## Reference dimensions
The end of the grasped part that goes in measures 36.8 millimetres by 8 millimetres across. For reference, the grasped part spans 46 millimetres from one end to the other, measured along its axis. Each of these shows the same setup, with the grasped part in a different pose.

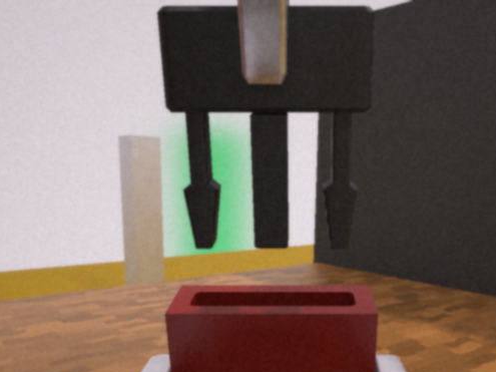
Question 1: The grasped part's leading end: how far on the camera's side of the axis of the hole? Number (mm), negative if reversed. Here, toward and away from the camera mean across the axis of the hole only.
0.0

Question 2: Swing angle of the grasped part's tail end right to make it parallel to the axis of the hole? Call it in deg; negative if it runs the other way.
0
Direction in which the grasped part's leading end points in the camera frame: [0.00, 0.93, 0.38]

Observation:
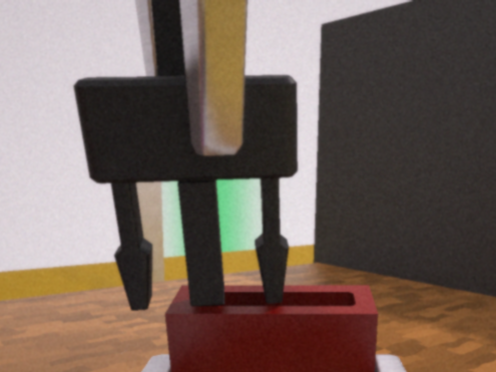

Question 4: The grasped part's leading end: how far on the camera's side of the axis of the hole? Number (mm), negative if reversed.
1.2

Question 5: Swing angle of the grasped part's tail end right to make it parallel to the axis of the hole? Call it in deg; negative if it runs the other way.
1
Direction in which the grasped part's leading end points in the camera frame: [0.00, 0.90, 0.44]

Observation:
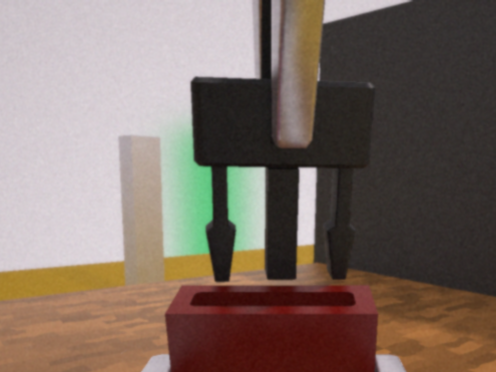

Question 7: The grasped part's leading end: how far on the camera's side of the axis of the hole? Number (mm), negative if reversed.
-14.2

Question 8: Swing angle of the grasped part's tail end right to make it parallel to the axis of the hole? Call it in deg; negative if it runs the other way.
-2
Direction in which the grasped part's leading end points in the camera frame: [-0.03, 0.92, 0.39]

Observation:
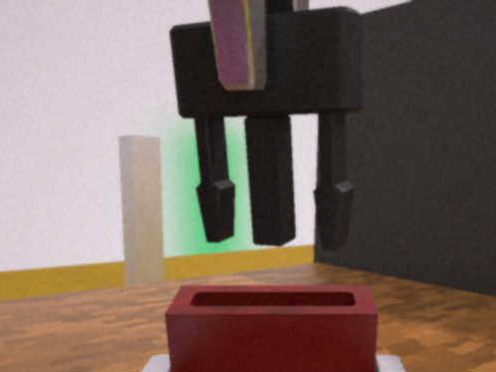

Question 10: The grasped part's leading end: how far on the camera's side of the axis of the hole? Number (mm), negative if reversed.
-4.9

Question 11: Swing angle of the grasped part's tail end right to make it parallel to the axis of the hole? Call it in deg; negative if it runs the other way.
2
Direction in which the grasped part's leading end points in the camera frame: [0.04, 0.94, 0.34]

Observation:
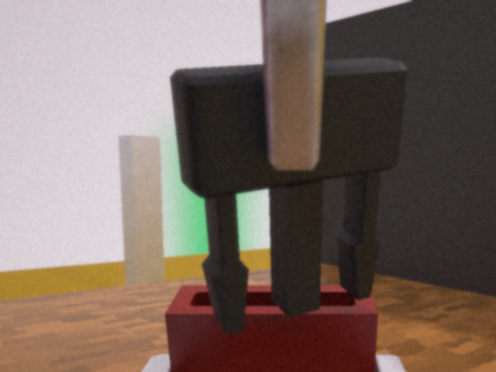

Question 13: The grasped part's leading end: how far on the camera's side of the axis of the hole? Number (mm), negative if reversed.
12.3

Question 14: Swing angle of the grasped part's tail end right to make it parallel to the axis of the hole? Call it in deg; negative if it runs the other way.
0
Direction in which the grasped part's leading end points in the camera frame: [-0.01, 0.86, 0.51]

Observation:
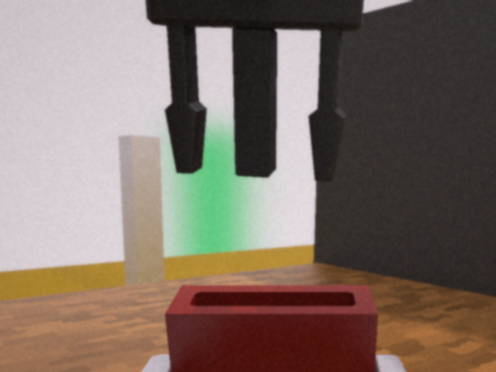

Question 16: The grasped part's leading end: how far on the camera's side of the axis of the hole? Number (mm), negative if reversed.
-1.0

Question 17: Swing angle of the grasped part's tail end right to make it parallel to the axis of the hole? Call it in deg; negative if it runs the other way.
-2
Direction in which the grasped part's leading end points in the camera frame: [-0.03, 0.91, 0.42]

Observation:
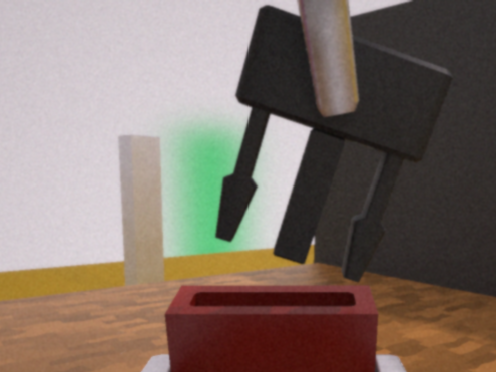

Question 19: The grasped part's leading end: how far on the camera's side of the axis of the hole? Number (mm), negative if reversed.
0.2

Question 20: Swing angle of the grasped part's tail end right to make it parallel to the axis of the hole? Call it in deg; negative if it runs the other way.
-18
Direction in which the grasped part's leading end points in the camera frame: [-0.31, 0.91, 0.27]

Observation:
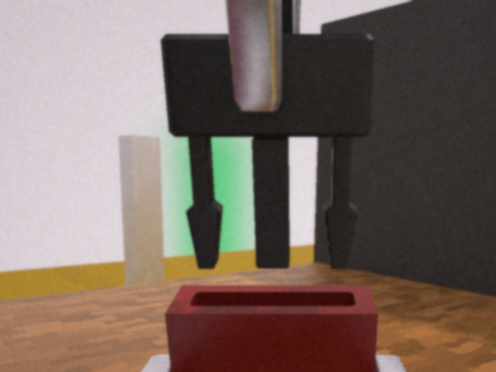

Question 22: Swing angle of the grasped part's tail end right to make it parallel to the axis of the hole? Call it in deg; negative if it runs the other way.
0
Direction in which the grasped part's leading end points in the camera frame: [0.00, 0.93, 0.38]
